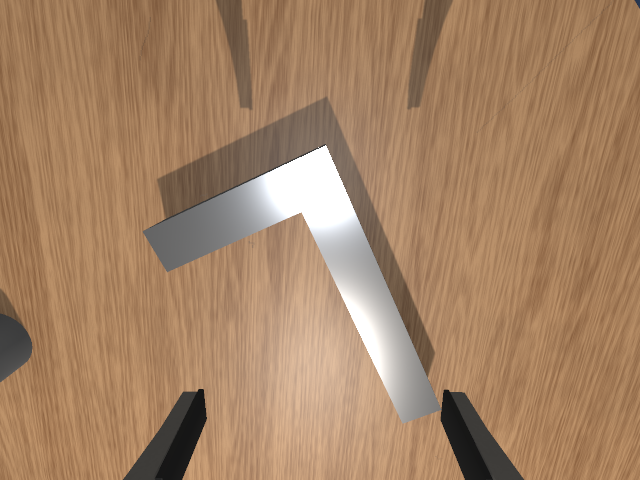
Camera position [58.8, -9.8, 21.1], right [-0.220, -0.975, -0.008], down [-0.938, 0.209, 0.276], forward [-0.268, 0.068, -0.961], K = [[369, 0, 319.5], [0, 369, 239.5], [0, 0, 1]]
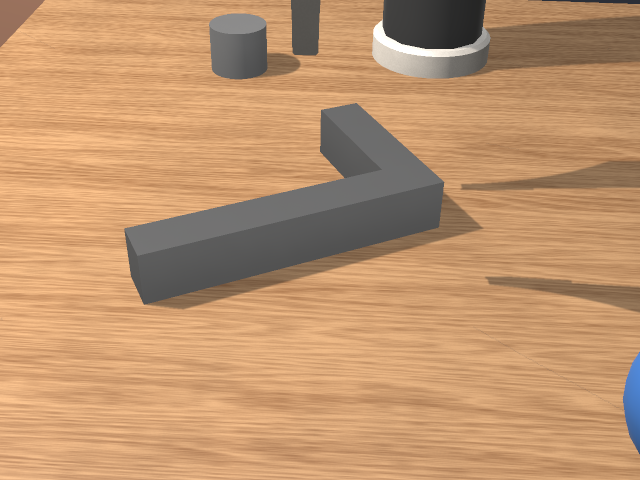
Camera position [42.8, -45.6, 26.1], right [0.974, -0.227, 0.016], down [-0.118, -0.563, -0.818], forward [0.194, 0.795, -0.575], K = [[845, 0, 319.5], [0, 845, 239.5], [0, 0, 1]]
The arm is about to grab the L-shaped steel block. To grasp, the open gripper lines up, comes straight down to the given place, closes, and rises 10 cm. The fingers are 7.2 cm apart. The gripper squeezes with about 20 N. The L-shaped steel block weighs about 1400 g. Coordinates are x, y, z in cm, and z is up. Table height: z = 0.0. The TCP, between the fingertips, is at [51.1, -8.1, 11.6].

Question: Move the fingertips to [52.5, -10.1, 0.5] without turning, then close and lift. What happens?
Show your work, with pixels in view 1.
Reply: Open fingertips: [289, 243] and [413, 243]
Their height above the table: 0.5 cm
Way in: clear.
The fingers overlap it by 2.4 cm from their tips.
Width at the pads: 3.1 cm
Once gripped, the pads press on it about 25° from head-on.
Weight: about 1400 g
Center of mass: [323, 266], 1.7 cm horizontally from the middle of where it's gripped
That's more twist than the pads can resist.
Answer: It swings in the fingers, since they grip too far from its center of mass.
